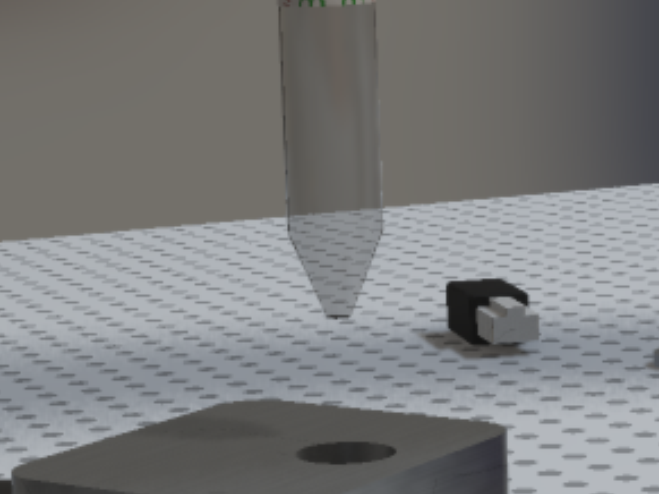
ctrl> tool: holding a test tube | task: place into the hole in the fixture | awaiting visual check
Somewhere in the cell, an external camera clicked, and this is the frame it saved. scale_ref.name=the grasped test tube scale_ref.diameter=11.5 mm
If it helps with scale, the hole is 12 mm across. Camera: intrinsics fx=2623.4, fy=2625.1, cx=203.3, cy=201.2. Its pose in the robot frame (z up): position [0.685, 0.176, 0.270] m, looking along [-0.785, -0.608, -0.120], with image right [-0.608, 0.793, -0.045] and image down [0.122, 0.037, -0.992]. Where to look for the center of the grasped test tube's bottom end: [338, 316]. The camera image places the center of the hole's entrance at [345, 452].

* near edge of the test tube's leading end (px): [338, 318]
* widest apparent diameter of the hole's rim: 102 px
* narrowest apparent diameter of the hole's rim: 22 px
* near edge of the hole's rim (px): [345, 464]
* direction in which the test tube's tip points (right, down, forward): [0.05, 0.99, 0.12]
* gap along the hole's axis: 15.1 mm
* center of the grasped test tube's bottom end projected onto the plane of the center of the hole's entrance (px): [343, 440]
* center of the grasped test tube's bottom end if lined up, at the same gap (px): [340, 326]
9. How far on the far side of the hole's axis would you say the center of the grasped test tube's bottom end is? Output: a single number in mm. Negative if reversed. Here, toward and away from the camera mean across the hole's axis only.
6.8
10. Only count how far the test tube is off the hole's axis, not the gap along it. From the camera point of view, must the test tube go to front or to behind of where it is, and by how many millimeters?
To front, 6.8 mm
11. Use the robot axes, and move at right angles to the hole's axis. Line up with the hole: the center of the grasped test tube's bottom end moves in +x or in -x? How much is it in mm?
+x, 5.5 mm
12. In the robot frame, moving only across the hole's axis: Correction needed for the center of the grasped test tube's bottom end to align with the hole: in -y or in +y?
+y
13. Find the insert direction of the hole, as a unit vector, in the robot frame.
[0.00, 0.00, -1.00]
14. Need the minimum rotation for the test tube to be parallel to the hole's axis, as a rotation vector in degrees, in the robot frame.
[0, 0, 0]
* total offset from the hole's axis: 6.8 mm
